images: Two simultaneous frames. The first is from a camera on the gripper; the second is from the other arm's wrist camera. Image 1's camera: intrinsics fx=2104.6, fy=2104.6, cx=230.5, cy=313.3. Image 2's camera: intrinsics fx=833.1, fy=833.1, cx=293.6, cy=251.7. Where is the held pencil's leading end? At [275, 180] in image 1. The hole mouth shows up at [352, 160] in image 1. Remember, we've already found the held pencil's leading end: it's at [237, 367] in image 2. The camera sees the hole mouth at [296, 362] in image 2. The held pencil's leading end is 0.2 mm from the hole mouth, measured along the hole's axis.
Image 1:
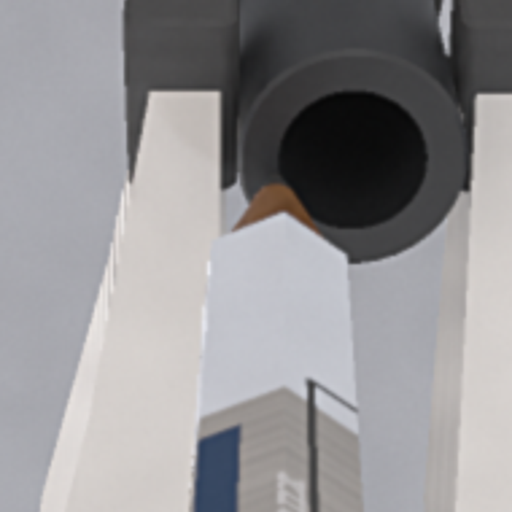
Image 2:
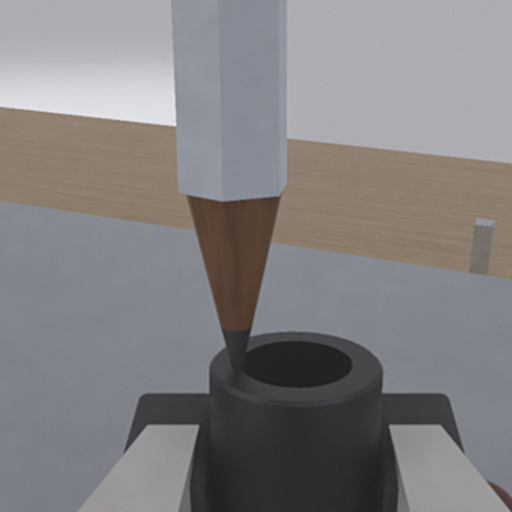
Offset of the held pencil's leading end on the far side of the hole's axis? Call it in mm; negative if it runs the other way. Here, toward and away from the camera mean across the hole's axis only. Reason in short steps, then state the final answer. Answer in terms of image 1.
Image 1: leading end at [275, 180], hole at [352, 160]
Image 2: leading end at [237, 367], hole at [296, 362]
Let g be the gap along the axis, d the offset away from image 1's camera, and s the offset to the right in image 1
s ≈ -5.9 mm
In image 1 it looks 0.8 mm out along the axis: 0.38 g + 0.92 d + 0.05 s = 0.8
In image 2 it looks -0.5 mm out along the axis: 0.91 g - 0.41 d + 0.04 s = -0.5
Solving: g = 0.2 mm, d = 1.1 mm
=> +1.1
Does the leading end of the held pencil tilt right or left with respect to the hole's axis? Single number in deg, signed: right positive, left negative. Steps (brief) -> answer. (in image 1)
Leading end at [275, 180]
30 mm back along its center line: [274, 364]
If it were straight, that would be at [279, 363]
The difference has a component of 5.6 px left
At about 15.9 px/mm, that's 5.6 / 15.9 = 0.4 mm
Its back end leans asin(0.4 / 30) = 1° that way, so its leading end points right
=> +1
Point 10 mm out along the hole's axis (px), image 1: [358, 213]
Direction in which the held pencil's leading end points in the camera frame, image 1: [0.02, -0.44, 0.90]
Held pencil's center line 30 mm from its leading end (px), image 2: [231, 55]
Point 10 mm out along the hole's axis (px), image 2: [297, 268]
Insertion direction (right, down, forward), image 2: [-0.01, 0.96, 0.29]
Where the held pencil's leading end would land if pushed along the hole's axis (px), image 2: [237, 368]
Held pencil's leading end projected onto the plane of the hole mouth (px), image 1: [275, 179]
